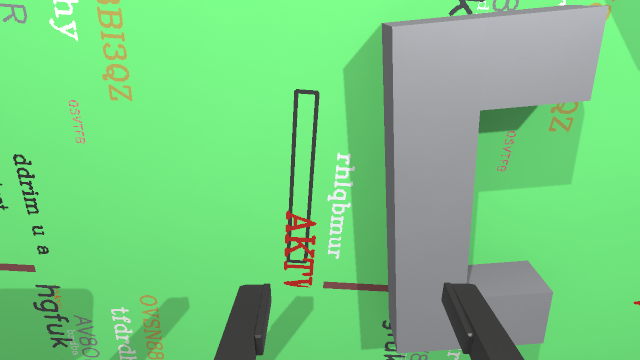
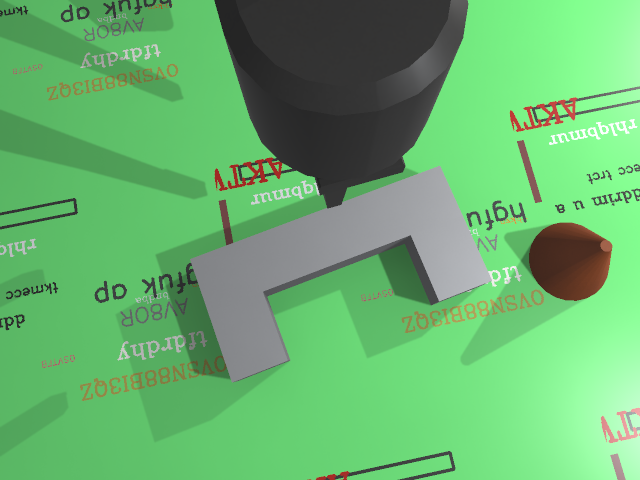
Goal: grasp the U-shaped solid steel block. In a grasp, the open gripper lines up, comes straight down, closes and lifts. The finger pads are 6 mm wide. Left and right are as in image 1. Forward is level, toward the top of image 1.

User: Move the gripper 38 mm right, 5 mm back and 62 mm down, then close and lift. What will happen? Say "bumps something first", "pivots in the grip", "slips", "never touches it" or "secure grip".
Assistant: secure grip

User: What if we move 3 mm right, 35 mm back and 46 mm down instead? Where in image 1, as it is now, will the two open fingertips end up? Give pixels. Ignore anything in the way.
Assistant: (295, 283) and (406, 283)

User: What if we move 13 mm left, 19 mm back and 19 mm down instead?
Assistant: (240, 300) and (379, 299)

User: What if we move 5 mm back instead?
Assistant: (272, 305) and (439, 304)
